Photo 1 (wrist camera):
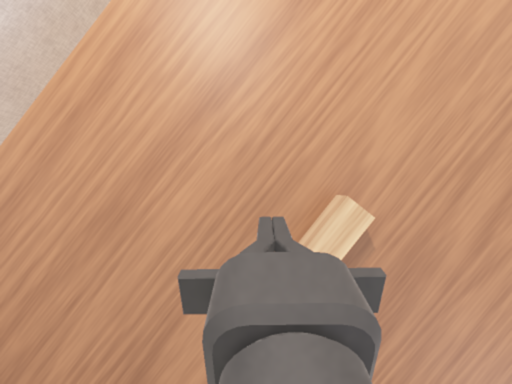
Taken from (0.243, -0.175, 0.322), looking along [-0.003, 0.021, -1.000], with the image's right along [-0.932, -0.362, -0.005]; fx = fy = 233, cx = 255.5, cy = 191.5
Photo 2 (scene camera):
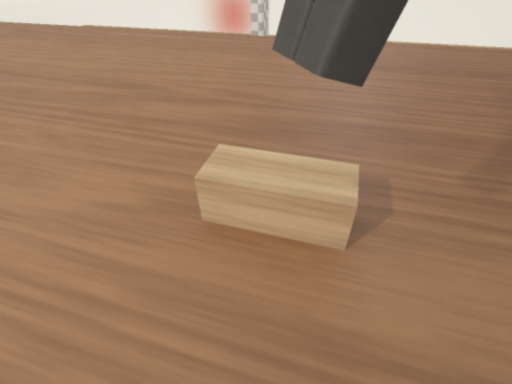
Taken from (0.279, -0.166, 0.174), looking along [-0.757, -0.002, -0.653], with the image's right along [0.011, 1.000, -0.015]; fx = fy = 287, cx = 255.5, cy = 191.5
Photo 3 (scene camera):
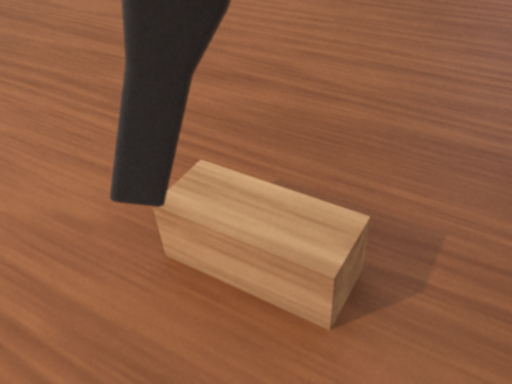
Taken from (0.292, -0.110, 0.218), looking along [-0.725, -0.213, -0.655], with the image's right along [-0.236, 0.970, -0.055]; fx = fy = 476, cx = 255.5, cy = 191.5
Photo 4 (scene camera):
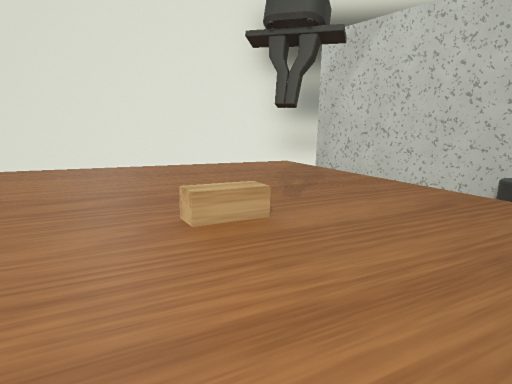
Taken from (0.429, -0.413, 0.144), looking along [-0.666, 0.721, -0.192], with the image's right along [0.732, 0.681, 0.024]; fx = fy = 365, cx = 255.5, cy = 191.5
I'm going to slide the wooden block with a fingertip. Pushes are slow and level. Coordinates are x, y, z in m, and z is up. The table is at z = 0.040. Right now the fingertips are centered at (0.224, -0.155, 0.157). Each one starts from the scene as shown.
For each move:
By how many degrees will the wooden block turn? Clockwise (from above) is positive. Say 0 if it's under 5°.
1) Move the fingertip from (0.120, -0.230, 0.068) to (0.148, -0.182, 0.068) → -13
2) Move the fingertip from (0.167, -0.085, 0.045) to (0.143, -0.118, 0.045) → -12
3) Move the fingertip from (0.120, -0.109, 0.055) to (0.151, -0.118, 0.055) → 22
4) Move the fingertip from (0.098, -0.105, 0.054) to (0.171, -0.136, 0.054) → 47
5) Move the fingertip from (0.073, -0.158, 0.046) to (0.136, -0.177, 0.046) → -28
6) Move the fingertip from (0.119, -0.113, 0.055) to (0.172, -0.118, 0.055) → 38
